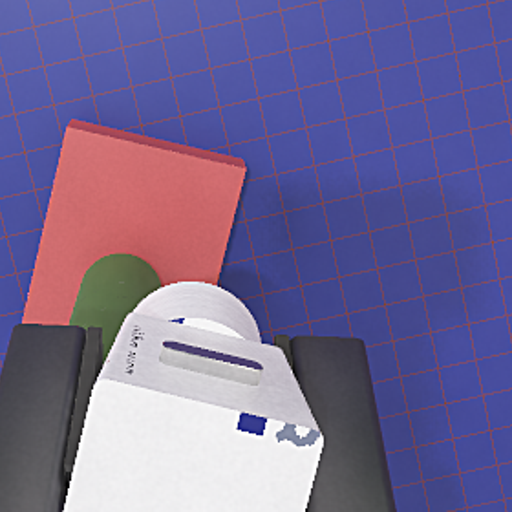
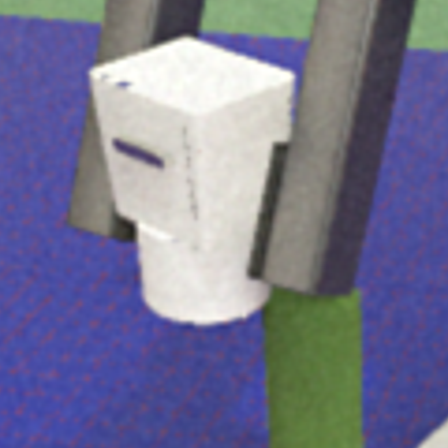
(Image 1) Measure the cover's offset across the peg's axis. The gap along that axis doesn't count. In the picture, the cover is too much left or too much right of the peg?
Too much right

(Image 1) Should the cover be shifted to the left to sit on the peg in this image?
Yes

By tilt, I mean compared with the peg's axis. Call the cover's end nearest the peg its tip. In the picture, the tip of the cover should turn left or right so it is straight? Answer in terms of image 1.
left

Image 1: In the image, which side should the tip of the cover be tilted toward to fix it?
Left

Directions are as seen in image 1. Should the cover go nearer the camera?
No

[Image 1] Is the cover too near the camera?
Yes

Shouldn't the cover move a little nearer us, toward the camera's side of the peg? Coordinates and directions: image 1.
No

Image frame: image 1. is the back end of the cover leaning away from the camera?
no

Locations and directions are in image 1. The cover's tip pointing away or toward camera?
away
